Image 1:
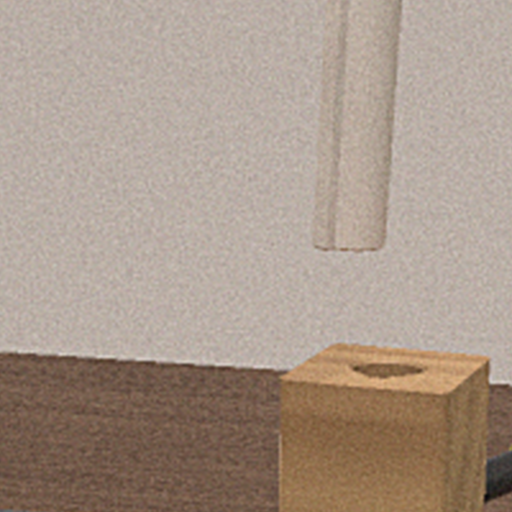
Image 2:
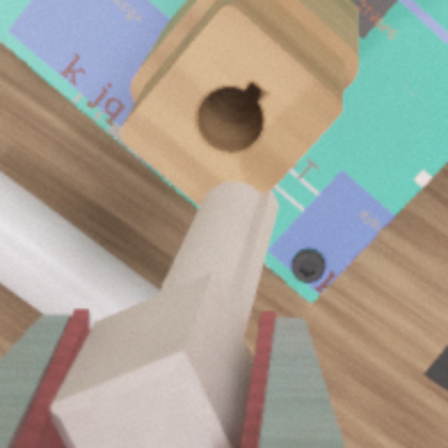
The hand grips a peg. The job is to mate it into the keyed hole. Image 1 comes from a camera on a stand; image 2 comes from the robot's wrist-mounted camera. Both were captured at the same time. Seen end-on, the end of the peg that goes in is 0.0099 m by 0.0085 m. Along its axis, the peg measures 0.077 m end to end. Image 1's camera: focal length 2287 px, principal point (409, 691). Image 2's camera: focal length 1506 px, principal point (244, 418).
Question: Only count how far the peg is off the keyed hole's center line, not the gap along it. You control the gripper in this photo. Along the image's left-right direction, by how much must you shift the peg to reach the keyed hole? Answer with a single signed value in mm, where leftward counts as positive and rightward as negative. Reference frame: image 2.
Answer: +4 mm

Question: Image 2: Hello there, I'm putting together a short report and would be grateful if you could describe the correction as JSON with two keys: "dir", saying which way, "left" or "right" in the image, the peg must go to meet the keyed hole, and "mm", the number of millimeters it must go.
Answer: {"dir": "left", "mm": 4}

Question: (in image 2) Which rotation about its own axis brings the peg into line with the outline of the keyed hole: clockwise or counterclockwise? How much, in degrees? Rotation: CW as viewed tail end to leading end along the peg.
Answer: 25° counterclockwise

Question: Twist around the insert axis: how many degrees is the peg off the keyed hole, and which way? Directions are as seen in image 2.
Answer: 25°, clockwise

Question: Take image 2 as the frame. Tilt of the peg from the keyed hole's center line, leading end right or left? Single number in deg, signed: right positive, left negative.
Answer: 2

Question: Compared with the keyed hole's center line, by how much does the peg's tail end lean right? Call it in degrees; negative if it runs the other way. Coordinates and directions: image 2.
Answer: -2

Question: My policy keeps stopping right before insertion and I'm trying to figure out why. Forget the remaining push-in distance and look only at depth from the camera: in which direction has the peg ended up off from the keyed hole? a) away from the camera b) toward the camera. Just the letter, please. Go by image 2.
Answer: a

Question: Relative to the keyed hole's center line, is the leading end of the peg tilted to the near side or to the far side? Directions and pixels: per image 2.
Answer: Far side

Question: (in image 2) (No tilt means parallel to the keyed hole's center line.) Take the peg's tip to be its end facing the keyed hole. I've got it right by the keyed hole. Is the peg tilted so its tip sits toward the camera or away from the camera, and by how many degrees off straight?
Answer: Tip away from the camera, 4°
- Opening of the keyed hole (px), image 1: (388, 367)
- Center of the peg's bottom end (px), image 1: (350, 243)
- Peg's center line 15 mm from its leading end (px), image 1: (358, 118)
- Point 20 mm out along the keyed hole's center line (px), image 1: (392, 199)
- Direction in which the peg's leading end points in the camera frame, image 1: [-0.07, 0.91, 0.40]
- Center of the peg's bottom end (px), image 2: (234, 214)
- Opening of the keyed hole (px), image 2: (230, 120)
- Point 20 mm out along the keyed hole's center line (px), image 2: (216, 162)
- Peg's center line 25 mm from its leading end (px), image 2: (214, 268)
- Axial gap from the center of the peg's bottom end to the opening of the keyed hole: 14 mm
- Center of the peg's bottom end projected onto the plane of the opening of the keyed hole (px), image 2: (242, 183)
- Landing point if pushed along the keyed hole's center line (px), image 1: (347, 354)
